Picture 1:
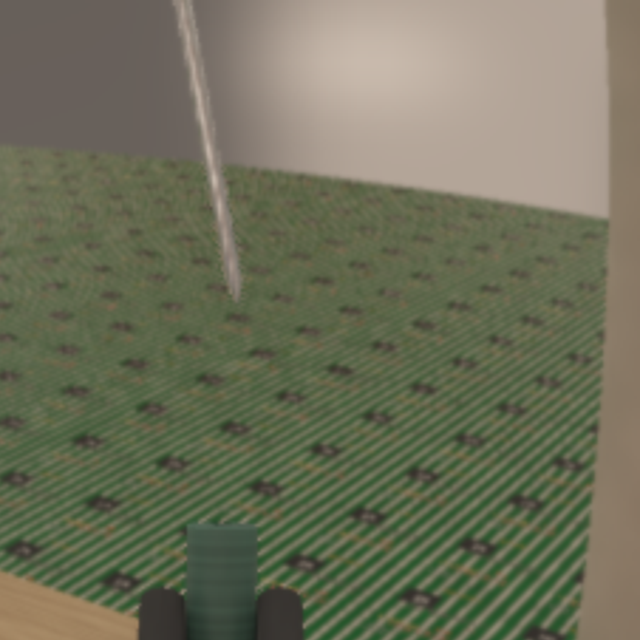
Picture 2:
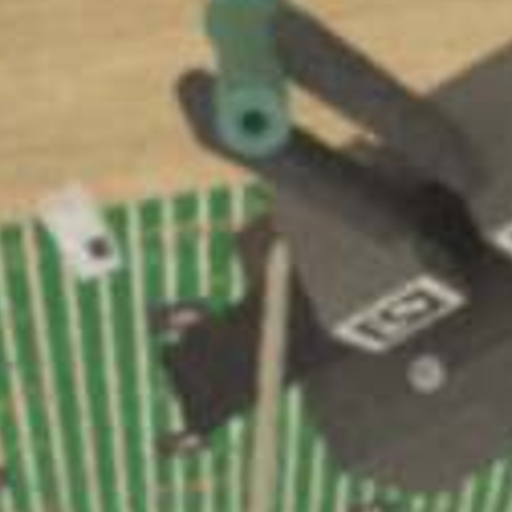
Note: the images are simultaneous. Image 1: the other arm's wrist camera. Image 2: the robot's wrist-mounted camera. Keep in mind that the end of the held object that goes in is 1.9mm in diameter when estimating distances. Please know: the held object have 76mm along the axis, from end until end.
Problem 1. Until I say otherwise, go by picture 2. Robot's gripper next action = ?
Swing the held object's tail end 5 degrees to the right and 12 degrees toward the viewer, pivoting on its leading end. Move the held object 2.0 mm to the left. Then push it straight in.
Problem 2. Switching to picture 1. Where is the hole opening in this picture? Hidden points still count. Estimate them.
[222, 523]
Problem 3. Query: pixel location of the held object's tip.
[237, 304]
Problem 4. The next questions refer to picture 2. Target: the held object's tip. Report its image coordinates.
[280, 240]
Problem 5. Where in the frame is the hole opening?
[254, 123]
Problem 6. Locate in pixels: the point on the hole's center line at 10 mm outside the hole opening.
[256, 166]
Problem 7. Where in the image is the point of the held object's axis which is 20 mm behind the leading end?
[270, 388]
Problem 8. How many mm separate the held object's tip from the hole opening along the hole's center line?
24.9 mm
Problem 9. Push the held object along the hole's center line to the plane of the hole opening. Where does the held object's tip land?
[272, 124]
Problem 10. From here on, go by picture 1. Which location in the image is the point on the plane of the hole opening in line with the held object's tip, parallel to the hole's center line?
[235, 524]
